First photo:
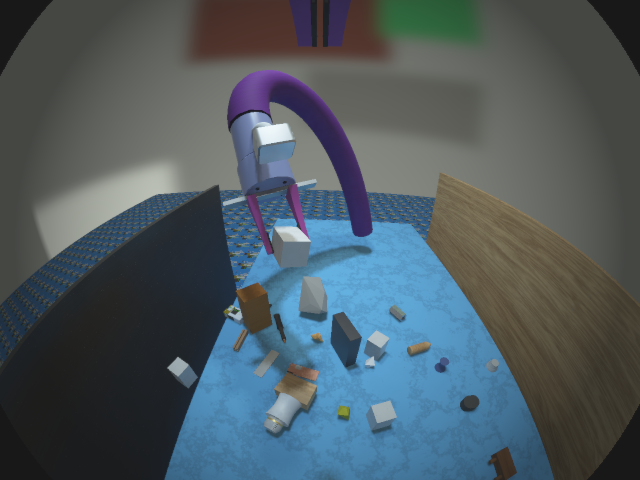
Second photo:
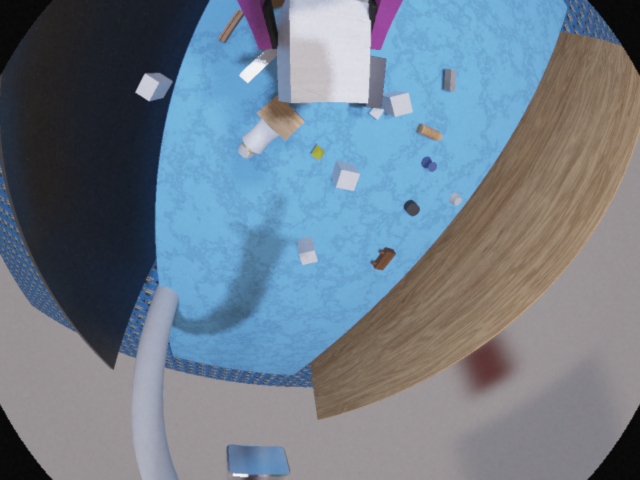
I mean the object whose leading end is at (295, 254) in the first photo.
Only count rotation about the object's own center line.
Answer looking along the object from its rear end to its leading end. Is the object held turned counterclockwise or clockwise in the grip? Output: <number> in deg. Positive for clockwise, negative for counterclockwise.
-18
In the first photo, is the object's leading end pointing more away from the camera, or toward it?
Toward
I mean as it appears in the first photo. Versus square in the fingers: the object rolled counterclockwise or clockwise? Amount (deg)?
18° clockwise
